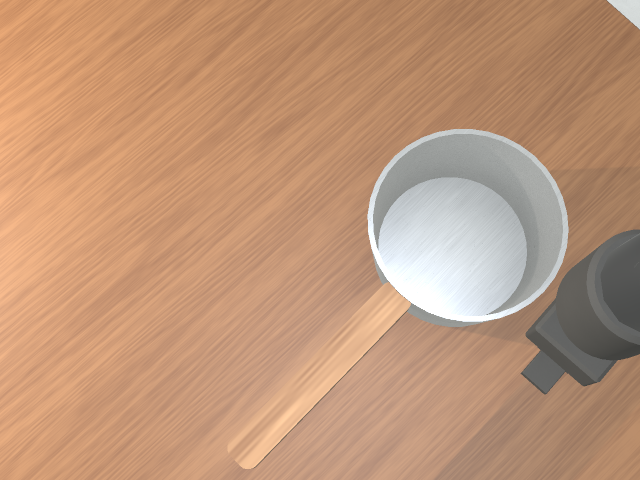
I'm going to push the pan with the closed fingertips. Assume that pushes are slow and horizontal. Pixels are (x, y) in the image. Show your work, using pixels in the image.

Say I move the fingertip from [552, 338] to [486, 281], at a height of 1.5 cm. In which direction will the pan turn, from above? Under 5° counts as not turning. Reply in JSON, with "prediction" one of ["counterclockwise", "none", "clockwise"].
Center of mass: [448, 248]
Looking along the push, its line passes 0.4 cm right of the center of mass.
That leaves almost no lever to turn it.
Answer: {"prediction": "none"}
